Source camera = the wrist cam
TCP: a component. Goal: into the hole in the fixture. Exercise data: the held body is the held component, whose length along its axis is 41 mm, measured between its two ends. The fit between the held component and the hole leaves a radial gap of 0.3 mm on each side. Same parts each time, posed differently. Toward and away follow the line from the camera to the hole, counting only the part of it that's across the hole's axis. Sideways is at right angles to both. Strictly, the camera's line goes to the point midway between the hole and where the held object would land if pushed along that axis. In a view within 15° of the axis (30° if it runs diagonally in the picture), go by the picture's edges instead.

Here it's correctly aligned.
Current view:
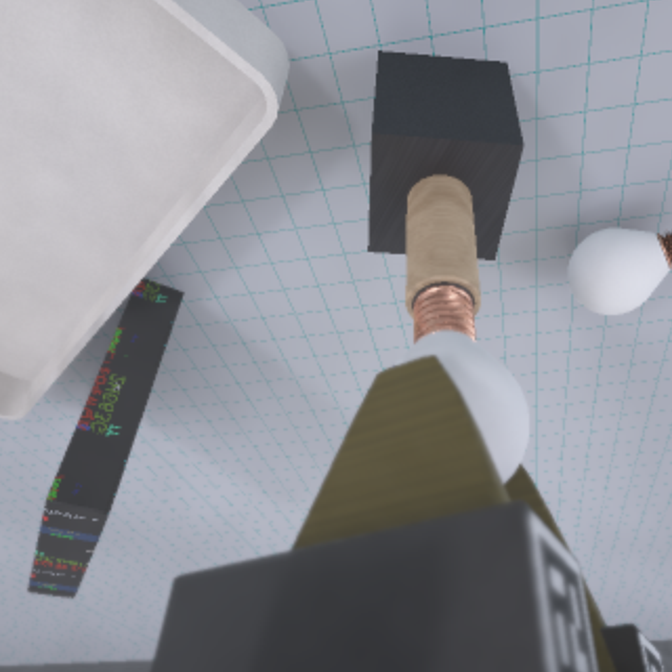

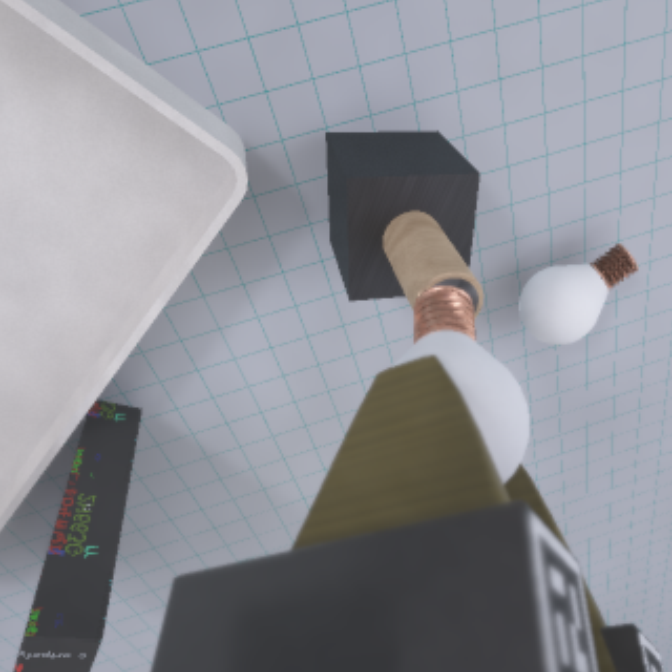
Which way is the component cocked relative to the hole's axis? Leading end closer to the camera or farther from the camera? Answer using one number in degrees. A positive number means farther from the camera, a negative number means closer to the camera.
-7
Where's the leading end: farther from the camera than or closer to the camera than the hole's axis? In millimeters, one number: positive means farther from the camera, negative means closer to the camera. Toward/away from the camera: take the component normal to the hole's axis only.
-4.2
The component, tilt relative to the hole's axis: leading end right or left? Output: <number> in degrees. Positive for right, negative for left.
19
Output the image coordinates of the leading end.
(443, 305)

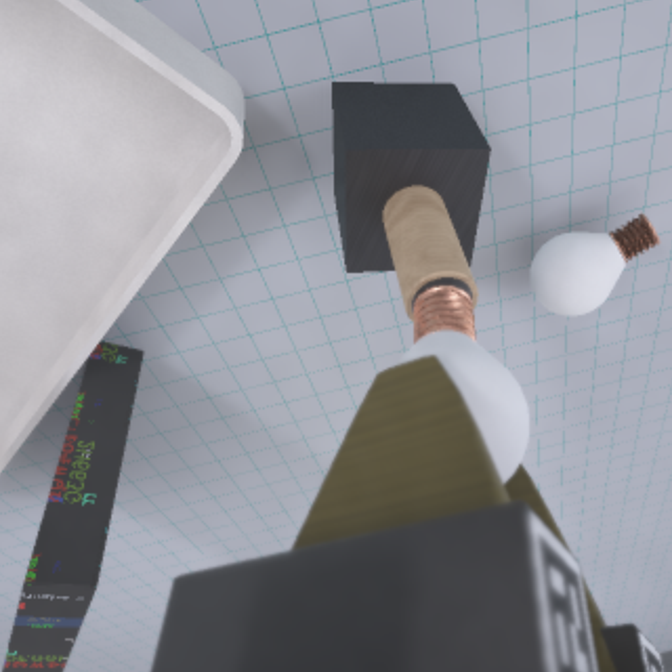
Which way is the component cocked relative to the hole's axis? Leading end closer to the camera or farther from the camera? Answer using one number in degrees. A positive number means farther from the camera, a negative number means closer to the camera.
-3
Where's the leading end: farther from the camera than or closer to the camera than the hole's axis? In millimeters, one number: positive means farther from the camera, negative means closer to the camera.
-0.3
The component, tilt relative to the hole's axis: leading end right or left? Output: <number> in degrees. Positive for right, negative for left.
11
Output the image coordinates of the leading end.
(443, 305)

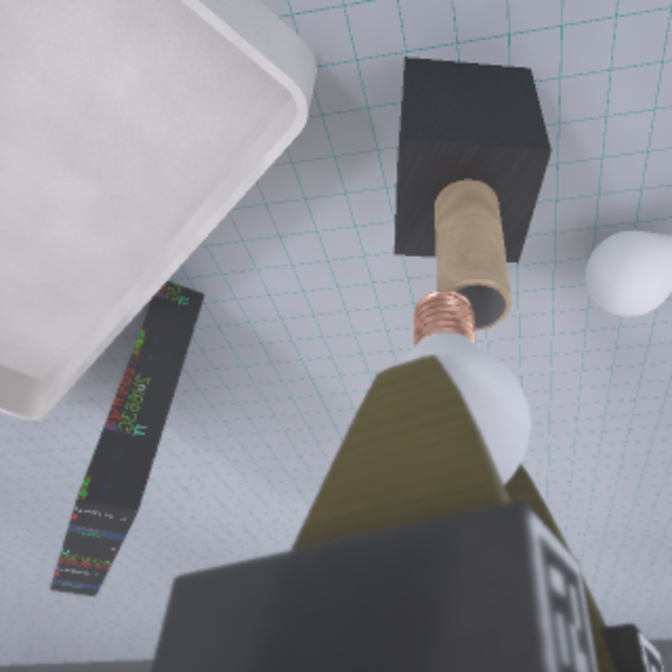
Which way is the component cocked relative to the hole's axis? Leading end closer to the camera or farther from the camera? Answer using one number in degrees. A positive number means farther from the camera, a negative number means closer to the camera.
3
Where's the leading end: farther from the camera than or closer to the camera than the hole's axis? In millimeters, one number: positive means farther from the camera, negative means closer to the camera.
-1.3
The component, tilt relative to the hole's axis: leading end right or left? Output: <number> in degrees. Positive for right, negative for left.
0
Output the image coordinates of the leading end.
(443, 310)

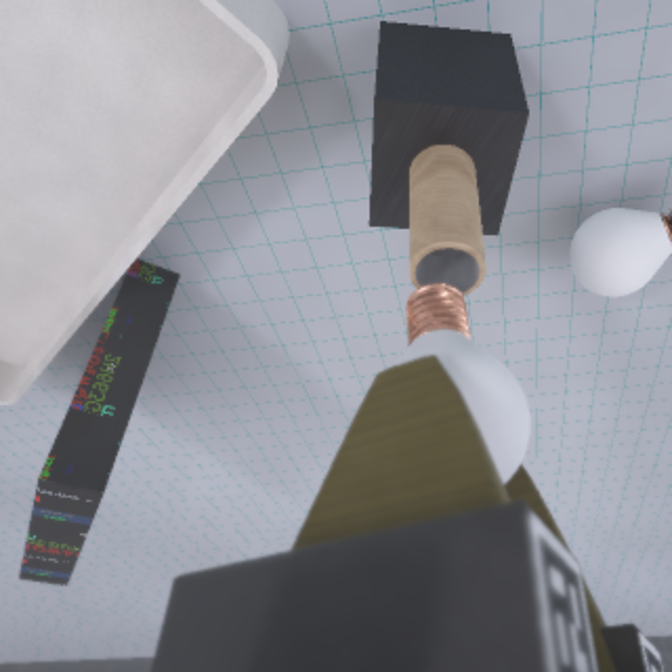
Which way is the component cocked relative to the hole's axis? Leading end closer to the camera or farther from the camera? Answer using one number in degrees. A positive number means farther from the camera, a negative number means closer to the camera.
-2
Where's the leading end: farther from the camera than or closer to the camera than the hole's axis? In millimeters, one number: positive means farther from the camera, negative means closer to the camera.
4.8
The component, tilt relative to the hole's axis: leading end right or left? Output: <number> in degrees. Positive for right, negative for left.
-3
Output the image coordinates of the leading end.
(435, 303)

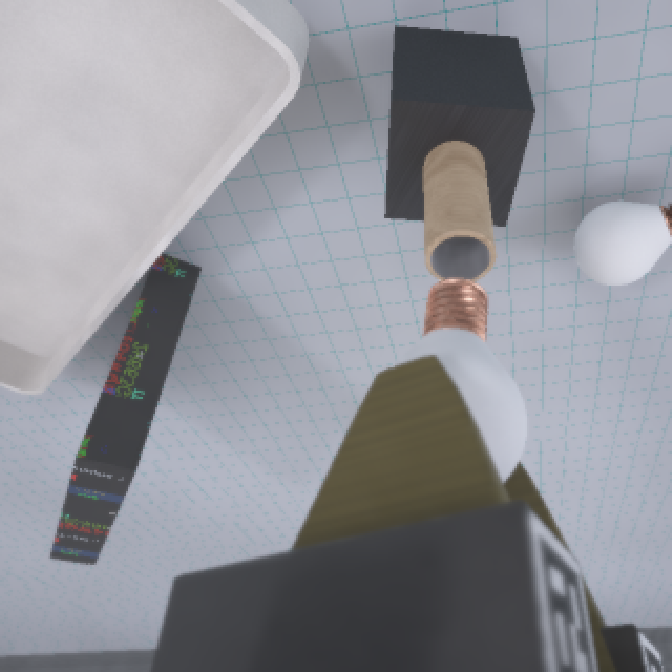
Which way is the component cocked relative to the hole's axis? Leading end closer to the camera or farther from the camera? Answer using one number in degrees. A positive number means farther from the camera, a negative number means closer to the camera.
-6
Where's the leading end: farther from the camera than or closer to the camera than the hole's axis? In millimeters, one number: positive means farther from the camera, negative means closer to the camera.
-2.1
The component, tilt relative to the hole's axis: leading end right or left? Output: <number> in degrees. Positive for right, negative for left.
7
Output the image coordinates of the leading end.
(458, 296)

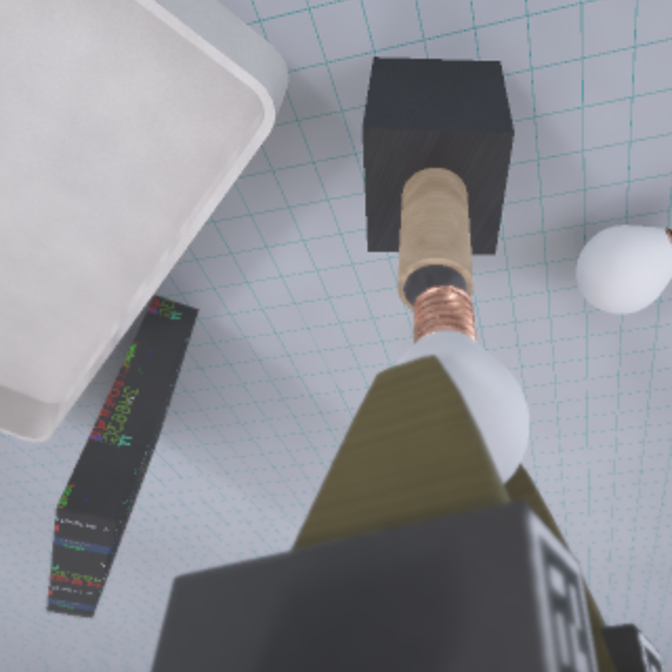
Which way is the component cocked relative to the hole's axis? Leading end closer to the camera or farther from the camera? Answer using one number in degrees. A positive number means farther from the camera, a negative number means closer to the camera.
-4
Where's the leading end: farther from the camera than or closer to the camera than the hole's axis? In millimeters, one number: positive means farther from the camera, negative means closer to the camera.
2.9
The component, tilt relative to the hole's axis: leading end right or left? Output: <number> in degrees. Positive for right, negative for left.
-1
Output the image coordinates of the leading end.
(443, 305)

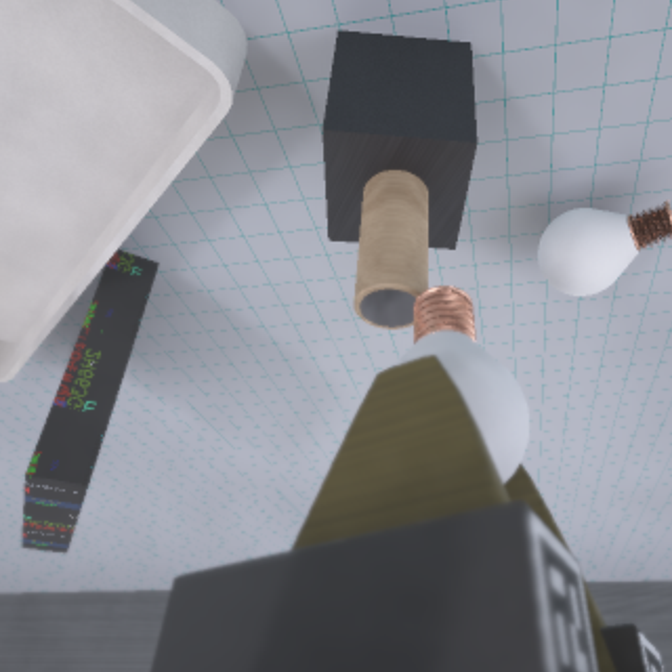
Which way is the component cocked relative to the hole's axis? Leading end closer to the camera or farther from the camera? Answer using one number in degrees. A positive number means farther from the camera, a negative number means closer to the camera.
6
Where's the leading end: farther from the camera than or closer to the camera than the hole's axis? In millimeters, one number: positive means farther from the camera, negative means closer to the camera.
-2.4
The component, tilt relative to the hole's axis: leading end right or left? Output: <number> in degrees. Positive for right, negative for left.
-1
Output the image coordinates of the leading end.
(443, 305)
